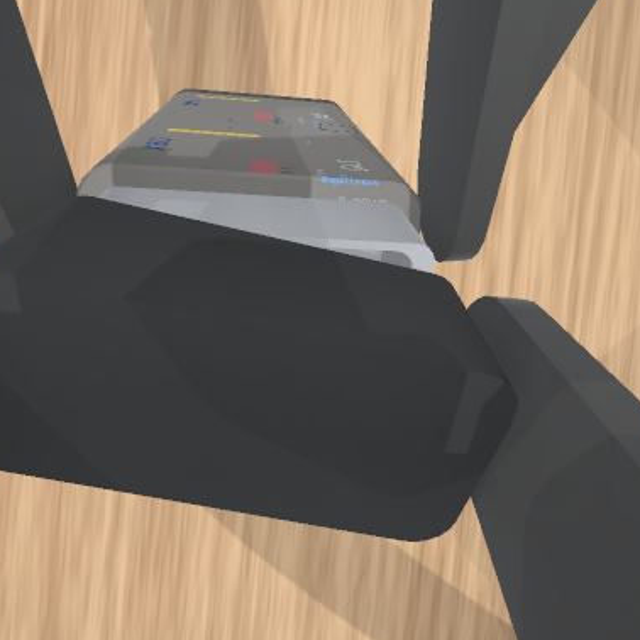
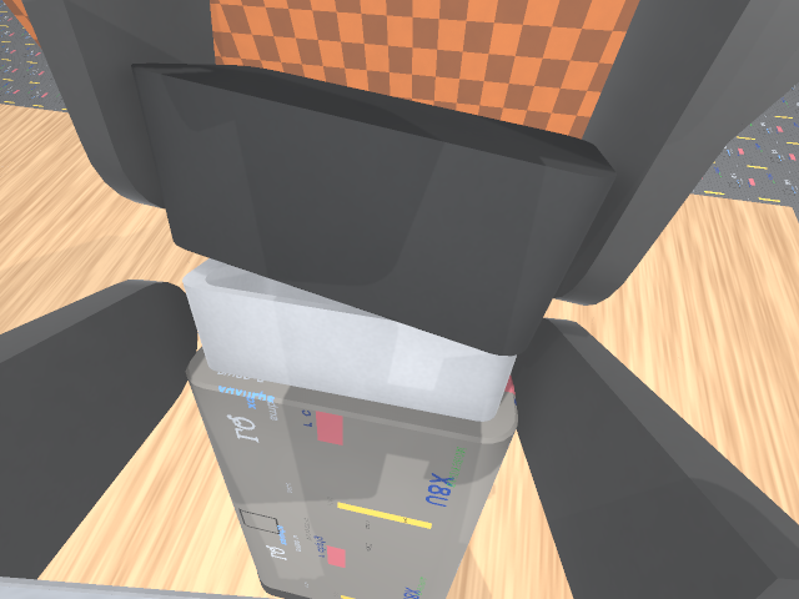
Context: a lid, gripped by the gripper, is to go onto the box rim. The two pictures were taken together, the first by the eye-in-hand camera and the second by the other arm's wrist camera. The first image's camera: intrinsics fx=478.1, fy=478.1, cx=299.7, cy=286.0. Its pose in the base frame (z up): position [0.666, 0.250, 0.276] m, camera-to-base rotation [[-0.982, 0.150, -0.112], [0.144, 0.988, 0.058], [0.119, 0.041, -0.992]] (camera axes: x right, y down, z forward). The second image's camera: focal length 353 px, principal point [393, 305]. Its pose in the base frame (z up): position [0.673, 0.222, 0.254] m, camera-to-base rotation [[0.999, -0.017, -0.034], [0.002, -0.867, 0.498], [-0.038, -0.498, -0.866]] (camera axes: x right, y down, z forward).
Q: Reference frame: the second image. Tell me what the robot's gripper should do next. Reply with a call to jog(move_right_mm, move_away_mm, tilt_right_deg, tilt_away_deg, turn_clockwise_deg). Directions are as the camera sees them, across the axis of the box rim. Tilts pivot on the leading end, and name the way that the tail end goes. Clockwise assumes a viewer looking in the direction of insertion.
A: jog(0.0, -0.1, -5, 3, -8)

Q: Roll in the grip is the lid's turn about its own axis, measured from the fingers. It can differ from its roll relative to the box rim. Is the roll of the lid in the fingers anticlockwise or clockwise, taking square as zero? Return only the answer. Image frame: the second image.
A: clockwise

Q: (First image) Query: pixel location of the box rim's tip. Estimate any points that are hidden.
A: [252, 304]

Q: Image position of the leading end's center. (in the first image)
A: [252, 314]

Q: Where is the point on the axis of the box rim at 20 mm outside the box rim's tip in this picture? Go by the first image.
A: [249, 397]

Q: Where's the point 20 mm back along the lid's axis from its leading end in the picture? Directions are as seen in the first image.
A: [231, 411]

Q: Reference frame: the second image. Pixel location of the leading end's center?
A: [360, 259]

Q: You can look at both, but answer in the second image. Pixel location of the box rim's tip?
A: [360, 275]

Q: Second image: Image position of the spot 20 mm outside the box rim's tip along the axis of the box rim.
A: [362, 145]

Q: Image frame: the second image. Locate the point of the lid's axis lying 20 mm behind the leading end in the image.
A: [375, 124]

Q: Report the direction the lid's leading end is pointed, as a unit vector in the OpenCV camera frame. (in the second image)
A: [-0.15, 0.79, 0.59]

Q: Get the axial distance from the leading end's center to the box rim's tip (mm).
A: 2.8 mm

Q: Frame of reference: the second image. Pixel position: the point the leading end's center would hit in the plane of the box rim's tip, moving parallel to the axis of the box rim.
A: [360, 275]

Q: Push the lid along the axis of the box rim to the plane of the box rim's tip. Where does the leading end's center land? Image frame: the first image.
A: [252, 304]

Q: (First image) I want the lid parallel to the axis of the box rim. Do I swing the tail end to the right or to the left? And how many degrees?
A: right, 5°

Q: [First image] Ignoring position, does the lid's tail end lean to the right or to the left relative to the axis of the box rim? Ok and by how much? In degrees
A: left, 5°
